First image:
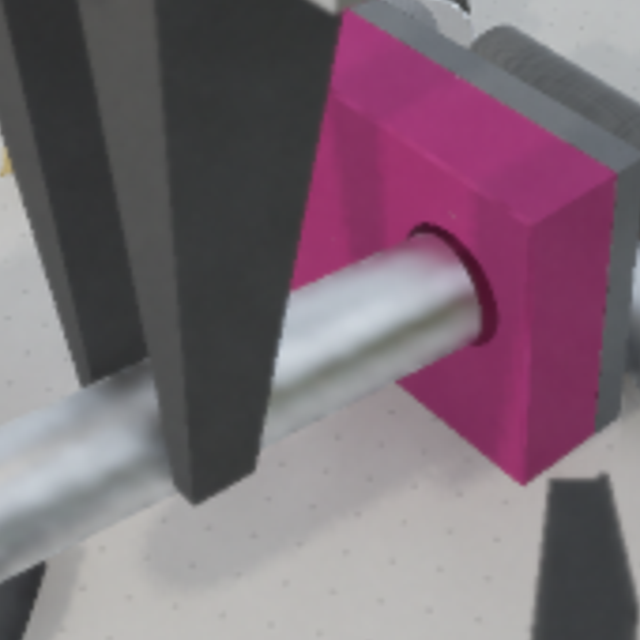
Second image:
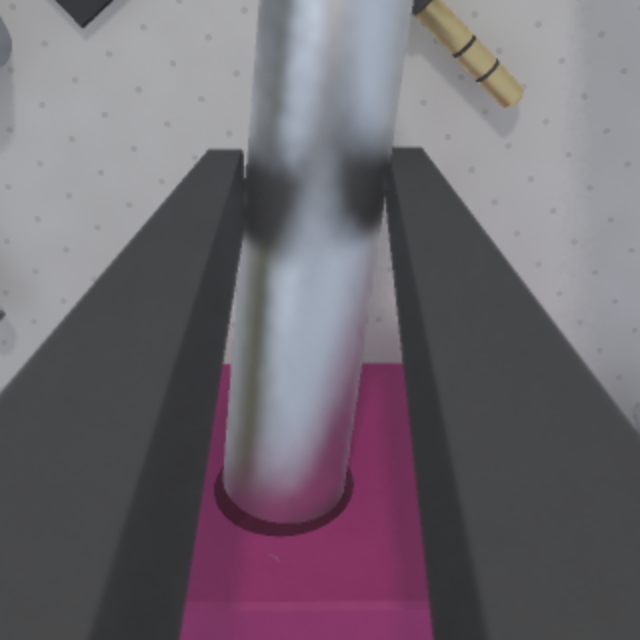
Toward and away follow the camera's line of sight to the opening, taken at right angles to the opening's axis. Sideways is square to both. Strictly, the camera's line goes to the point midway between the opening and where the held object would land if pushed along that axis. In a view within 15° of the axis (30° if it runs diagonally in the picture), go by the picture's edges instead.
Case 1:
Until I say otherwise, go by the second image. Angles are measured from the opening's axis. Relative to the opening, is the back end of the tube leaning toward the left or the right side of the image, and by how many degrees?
Toward the right side, 6.5 degrees
